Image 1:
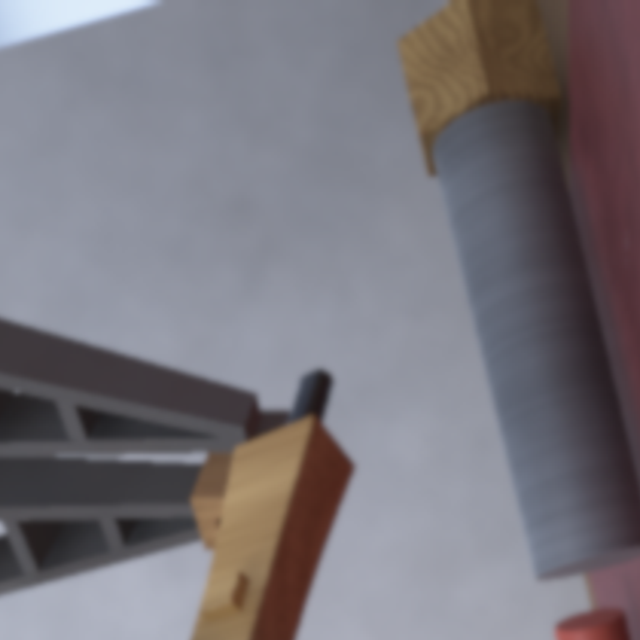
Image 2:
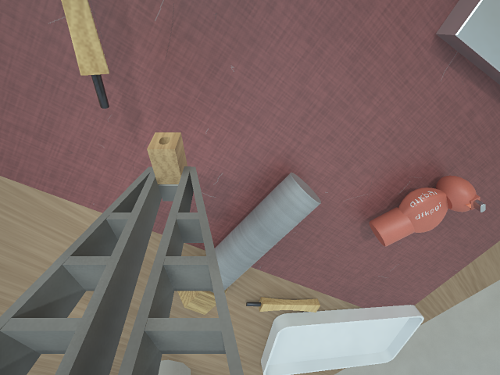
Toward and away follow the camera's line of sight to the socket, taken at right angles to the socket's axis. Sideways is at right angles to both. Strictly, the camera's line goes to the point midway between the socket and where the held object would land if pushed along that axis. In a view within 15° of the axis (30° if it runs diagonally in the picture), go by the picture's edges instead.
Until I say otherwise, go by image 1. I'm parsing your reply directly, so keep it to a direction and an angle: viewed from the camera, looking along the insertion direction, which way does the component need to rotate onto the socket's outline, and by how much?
clockwise 26°
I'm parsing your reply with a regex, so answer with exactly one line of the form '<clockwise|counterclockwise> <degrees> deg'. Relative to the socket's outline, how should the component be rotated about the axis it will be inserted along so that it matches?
clockwise 26 deg
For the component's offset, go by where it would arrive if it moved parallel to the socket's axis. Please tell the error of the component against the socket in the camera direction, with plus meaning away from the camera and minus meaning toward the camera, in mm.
-29.5 mm
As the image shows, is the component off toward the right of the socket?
Yes
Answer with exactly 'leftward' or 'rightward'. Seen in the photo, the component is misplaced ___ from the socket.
rightward
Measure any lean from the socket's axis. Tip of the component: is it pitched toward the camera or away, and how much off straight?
Toward, 8°
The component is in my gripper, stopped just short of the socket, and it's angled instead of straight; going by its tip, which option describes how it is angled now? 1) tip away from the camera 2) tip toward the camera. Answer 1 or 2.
2
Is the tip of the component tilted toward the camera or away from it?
toward
